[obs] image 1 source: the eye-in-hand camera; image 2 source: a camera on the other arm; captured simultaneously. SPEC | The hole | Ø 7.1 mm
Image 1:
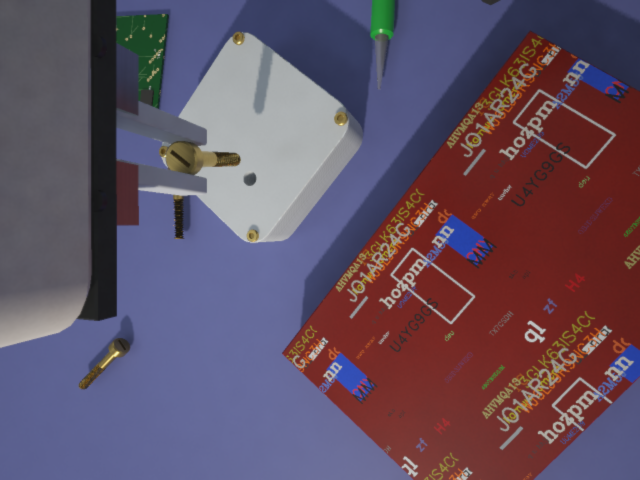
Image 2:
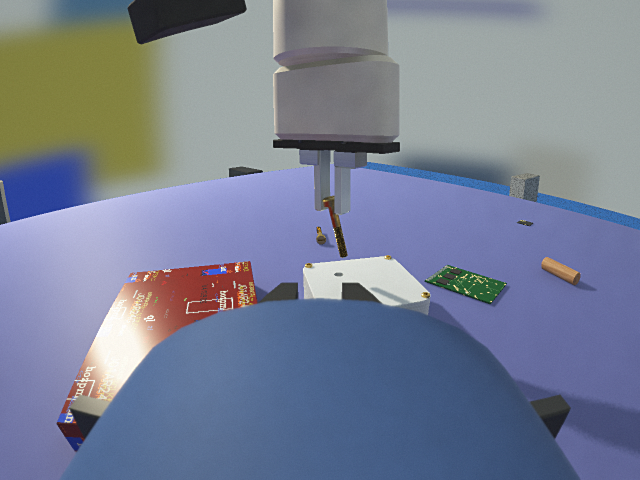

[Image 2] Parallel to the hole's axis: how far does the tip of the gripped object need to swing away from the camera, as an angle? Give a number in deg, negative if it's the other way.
-1
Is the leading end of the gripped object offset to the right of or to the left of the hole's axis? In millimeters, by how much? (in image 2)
right, 3.6 mm
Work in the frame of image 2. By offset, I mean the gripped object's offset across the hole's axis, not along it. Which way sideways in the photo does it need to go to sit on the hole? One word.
left
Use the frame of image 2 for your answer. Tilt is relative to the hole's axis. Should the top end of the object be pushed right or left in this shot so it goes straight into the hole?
Right.
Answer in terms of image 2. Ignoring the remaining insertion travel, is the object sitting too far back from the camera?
No.
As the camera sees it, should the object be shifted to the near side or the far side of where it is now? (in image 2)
the far side
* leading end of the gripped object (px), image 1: (234, 159)
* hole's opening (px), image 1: (249, 178)
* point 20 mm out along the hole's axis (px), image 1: (226, 172)
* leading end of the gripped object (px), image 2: (343, 256)
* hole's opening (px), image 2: (338, 274)
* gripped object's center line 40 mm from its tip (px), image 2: (331, 202)
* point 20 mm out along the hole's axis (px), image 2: (338, 249)
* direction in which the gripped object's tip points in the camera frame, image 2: [0.24, 0.91, 0.33]
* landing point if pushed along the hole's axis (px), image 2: (343, 277)
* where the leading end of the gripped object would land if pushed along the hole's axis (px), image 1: (254, 165)
